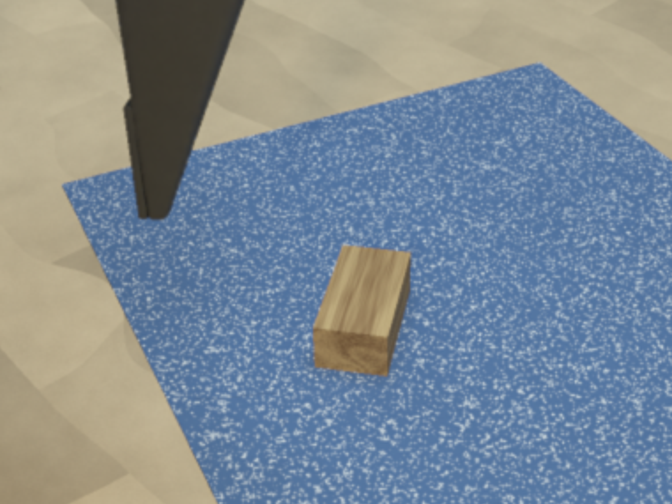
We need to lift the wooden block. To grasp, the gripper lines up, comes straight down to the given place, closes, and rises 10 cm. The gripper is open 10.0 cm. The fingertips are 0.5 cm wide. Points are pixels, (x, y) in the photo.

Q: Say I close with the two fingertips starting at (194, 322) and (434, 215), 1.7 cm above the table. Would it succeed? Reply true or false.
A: false
